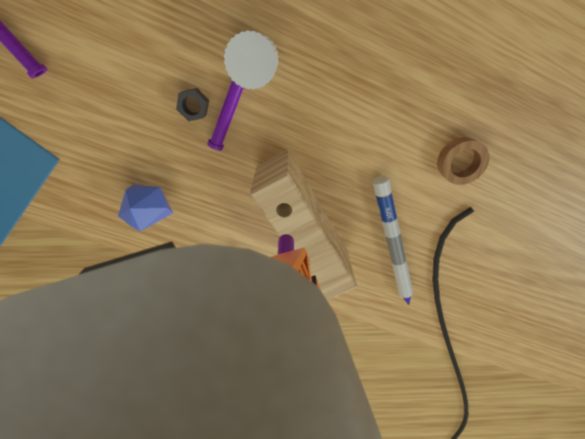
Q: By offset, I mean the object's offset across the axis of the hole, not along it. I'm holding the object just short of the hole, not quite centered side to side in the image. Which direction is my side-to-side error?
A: Rightward.
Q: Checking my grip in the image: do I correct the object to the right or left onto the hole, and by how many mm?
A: Left, 1 mm
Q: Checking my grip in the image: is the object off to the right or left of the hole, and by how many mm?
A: Right, 1 mm
